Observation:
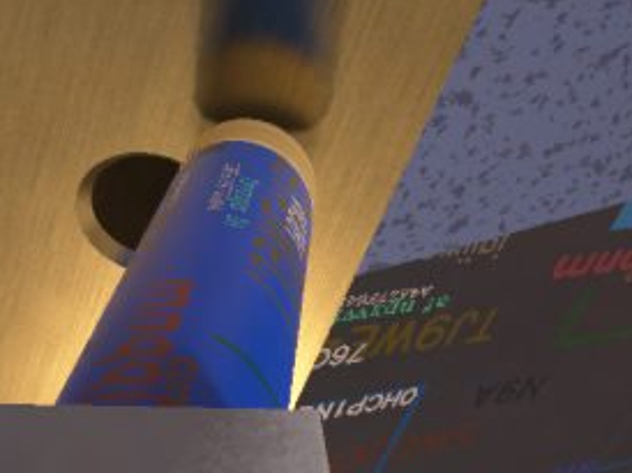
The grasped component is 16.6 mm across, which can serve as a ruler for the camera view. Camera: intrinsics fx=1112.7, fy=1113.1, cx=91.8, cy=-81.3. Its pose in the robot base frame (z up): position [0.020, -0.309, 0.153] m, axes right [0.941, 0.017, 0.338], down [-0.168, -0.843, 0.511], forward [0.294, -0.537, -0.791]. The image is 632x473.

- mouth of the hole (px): (149, 215)
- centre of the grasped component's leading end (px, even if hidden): (248, 182)
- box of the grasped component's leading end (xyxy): [190, 124, 307, 239]
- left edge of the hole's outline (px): (88, 200)
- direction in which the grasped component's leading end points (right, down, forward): [0.23, -0.08, 0.97]
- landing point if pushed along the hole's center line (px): (251, 162)

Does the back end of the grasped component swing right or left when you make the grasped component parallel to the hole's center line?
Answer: right

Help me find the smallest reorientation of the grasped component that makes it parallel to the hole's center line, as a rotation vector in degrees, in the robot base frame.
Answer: [17, 3, 10]

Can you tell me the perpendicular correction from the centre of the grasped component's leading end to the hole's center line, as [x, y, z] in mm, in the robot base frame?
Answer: [-11.2, -11.4, -5.5]

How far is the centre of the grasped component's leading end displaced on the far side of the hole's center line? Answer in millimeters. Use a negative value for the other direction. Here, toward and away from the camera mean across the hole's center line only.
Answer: -12

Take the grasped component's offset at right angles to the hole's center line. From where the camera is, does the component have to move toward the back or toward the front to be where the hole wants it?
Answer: back

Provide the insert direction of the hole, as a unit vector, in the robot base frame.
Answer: [0.53, -0.12, -0.84]

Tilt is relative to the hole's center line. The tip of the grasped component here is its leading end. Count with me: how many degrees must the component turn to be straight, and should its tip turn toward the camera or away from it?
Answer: 20 degrees, toward the camera.

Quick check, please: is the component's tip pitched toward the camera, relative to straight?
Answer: No

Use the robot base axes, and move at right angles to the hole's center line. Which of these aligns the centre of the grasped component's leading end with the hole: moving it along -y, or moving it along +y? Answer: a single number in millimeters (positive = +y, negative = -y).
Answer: -11
